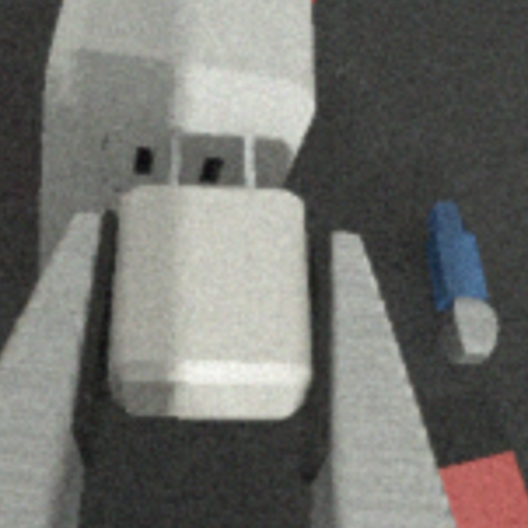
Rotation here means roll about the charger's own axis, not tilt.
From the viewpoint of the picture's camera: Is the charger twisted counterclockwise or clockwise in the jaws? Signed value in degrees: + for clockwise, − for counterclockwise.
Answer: 0
